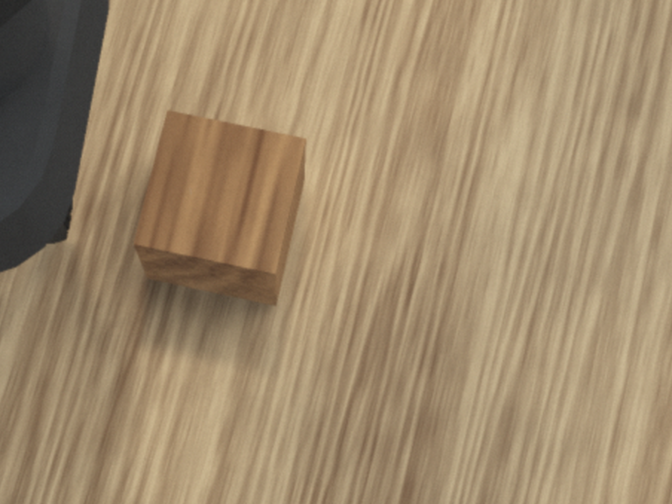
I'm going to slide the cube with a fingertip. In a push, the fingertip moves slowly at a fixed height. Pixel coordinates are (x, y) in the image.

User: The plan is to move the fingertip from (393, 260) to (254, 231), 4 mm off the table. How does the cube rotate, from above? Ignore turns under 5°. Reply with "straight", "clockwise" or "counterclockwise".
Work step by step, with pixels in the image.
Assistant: In the image, it goes mostly left.
The center of mass is at (223, 211). Projected to the push's height, it's at (225, 225).
The push's line passes through the center of mass.
Pushing left, through the center of mass, slides it with almost no turn.
Answer: straight
